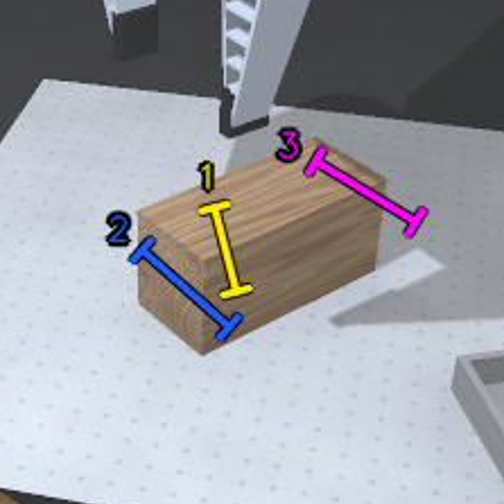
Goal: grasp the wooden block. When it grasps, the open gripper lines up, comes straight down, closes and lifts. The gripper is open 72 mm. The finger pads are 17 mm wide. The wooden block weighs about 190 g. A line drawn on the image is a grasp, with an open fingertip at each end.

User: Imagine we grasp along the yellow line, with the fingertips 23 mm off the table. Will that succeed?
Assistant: No
